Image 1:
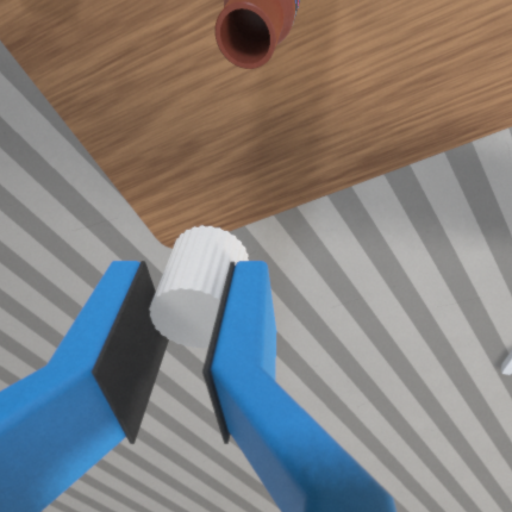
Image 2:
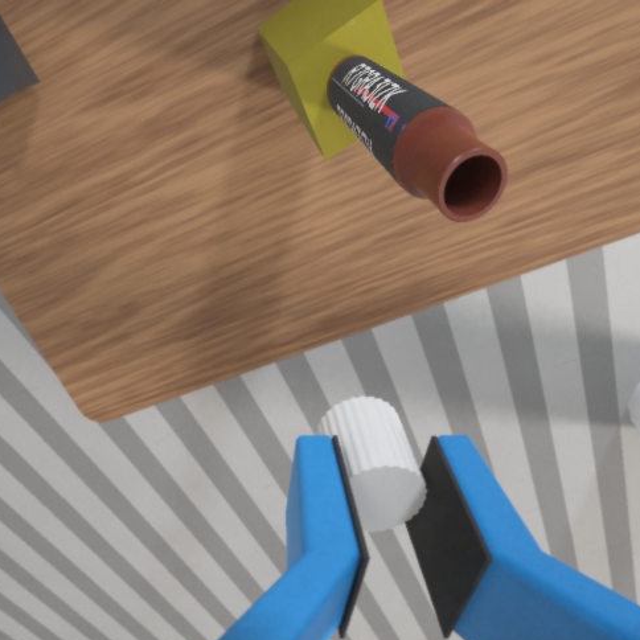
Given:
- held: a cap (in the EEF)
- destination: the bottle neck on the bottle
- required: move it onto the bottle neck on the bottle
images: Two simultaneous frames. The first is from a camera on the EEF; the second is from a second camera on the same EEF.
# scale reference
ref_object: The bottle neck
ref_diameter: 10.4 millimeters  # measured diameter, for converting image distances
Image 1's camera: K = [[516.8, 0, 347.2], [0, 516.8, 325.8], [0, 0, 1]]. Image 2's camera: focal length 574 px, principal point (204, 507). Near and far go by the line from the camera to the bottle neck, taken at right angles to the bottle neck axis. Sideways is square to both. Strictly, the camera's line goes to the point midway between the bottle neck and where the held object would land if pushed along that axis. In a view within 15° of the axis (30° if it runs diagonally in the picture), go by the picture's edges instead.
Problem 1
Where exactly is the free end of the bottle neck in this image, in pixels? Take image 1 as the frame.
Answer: (245, 37)
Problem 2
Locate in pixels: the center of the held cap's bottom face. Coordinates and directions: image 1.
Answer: (211, 256)
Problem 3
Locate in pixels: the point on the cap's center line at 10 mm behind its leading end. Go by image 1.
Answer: (202, 287)
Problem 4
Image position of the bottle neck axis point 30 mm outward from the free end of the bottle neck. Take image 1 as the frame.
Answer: (211, 102)
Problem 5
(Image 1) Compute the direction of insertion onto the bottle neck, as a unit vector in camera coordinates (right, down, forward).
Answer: [0.00, -0.69, 0.73]
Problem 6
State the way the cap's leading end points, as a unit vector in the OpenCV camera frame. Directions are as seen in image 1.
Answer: [0.00, -0.71, 0.71]
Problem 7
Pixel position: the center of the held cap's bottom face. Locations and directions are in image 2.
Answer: (357, 430)
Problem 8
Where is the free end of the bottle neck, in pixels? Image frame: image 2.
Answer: (472, 186)
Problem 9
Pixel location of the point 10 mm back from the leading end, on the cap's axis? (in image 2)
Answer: (367, 464)
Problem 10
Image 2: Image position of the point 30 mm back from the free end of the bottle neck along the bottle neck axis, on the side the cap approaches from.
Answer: (560, 259)
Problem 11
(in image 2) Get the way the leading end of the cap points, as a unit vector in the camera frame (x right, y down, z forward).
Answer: [0.00, -0.71, 0.71]
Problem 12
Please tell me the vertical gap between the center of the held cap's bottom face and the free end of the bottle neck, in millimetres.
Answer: 7.2 mm
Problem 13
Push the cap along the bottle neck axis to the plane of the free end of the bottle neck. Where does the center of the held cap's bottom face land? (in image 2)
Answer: (350, 409)
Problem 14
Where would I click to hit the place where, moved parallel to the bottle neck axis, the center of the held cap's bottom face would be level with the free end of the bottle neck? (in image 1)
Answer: (217, 237)
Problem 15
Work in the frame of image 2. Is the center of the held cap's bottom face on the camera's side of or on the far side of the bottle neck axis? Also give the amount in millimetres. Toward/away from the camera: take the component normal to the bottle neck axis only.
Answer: Far side, 24.8 mm
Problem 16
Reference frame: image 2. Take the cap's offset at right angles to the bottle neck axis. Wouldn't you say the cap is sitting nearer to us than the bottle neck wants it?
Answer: No
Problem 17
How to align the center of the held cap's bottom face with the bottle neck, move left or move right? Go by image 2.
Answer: Right
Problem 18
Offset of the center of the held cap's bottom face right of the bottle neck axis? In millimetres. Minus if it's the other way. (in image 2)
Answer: -34.2
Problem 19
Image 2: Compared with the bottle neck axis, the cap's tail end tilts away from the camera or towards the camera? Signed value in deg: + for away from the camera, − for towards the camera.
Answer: +1
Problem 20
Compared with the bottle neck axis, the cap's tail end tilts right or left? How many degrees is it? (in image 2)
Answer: Left, 1°
